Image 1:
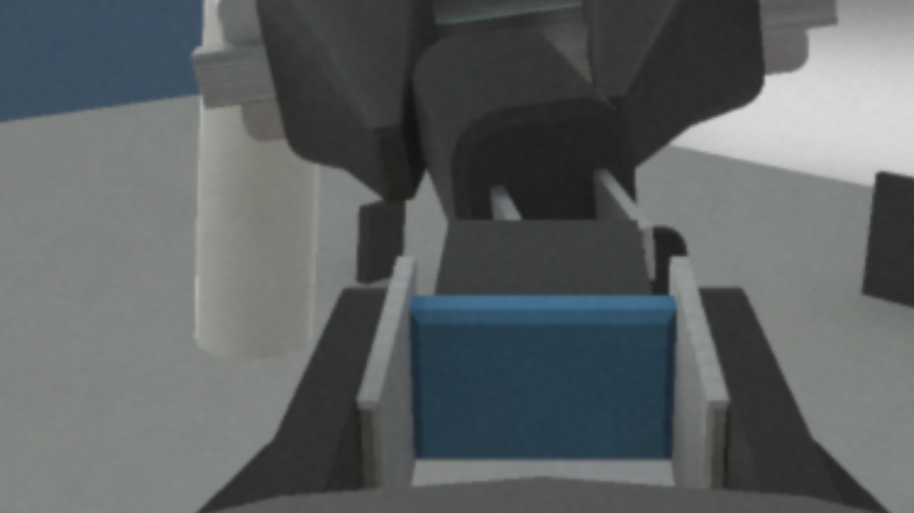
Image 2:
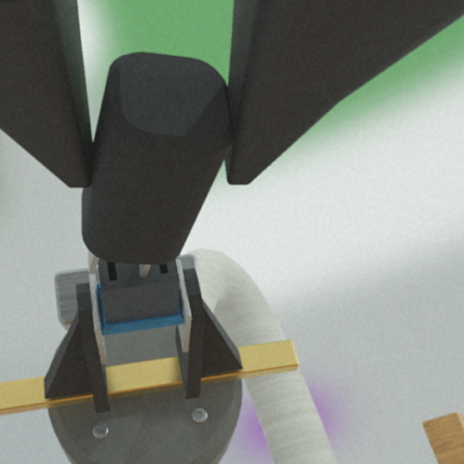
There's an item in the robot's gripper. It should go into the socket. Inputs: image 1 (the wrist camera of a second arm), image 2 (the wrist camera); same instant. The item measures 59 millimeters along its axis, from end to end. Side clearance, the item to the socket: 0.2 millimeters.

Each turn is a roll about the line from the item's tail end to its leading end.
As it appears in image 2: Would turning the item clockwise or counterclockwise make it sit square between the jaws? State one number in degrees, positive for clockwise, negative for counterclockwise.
+3
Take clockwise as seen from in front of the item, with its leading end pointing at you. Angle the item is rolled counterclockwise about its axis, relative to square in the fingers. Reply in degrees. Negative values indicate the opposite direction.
-3
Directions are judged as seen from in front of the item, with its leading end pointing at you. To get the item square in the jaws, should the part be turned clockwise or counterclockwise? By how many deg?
counterclockwise, 3 deg
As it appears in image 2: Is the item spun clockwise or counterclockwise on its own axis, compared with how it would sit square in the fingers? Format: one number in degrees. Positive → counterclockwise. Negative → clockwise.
+3
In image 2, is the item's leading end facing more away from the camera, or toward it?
away
